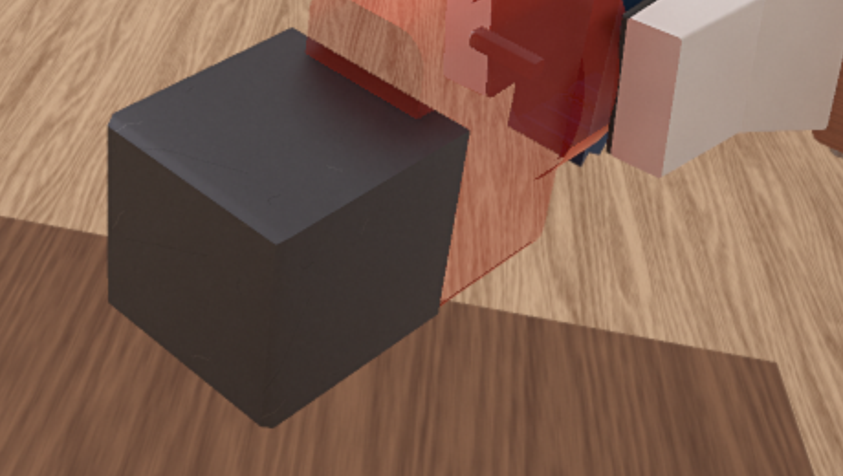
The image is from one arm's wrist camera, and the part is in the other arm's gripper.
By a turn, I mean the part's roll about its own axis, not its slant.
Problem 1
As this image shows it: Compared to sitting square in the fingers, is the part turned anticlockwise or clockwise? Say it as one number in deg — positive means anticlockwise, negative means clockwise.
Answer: -4.3

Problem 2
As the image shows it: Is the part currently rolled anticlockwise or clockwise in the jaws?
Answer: clockwise

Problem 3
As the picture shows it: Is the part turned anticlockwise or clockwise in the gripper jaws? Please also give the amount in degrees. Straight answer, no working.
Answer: 4.3° clockwise

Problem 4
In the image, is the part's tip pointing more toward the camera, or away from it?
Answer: toward

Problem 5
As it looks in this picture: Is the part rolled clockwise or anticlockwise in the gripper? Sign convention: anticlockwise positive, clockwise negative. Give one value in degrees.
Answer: -4.3
